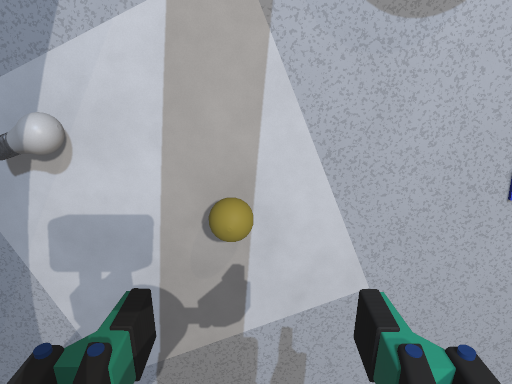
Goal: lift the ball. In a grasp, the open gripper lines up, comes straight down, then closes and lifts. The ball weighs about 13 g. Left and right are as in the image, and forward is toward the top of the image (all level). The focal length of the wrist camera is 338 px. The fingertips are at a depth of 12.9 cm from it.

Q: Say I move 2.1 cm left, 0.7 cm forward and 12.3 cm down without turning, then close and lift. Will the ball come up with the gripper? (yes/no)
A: no

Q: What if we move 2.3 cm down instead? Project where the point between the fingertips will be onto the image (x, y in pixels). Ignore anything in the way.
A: (255, 278)

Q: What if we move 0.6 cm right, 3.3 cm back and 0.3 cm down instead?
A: (268, 373)
